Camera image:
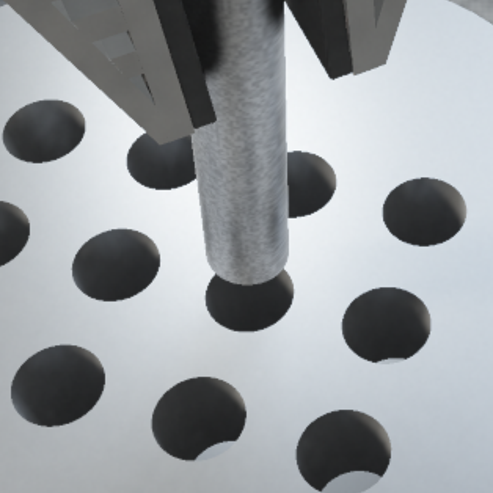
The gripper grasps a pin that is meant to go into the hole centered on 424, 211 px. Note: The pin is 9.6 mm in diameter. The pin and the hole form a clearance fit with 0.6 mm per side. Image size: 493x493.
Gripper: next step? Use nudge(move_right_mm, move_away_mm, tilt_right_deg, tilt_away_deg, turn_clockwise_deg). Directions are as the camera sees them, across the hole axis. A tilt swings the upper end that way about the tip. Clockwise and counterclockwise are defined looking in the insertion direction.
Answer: nudge(22.1, 6.9, -8, -2, 0)

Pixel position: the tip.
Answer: [247, 251]

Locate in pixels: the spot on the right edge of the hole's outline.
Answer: [466, 205]

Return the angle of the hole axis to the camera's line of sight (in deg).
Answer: 37°

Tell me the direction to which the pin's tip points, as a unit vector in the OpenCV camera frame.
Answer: [-0.14, 0.50, 0.85]

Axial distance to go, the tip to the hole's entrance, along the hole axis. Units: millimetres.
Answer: 6.7 mm

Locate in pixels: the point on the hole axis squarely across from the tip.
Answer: [422, 178]

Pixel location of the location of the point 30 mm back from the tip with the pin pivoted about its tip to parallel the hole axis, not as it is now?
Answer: [191, 67]
